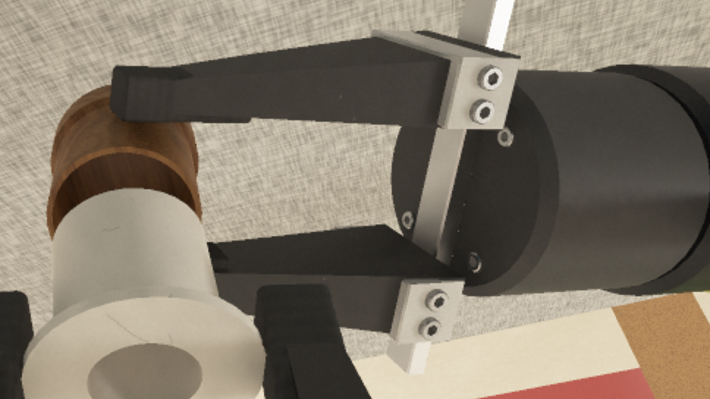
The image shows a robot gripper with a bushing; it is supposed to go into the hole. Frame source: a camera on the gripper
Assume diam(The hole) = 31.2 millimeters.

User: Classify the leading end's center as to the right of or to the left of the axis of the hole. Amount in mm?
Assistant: Right, 0.9 mm
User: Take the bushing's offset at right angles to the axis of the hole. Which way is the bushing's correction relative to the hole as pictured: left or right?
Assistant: Left
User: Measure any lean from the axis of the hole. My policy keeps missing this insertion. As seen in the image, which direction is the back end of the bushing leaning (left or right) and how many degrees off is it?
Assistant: Right, 4.8 degrees
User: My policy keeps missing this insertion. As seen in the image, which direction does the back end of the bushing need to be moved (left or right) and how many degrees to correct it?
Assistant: Left, 4.8 degrees
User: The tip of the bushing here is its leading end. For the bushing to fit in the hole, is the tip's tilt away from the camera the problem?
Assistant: No
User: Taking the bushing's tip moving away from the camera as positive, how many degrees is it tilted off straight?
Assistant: -13.3°
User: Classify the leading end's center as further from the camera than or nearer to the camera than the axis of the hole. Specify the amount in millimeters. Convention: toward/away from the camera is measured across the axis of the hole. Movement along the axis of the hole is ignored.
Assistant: Nearer, 12.7 mm
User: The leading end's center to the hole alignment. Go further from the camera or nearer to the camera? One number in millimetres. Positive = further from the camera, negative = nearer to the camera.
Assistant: 12.7
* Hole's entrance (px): [124, 218]
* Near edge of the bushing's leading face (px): [130, 188]
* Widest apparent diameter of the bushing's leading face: 152 px
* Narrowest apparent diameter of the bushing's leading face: 109 px
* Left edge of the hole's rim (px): [52, 217]
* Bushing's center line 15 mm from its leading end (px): [136, 314]
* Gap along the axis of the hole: 33.0 mm
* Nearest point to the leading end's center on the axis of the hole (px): [123, 308]
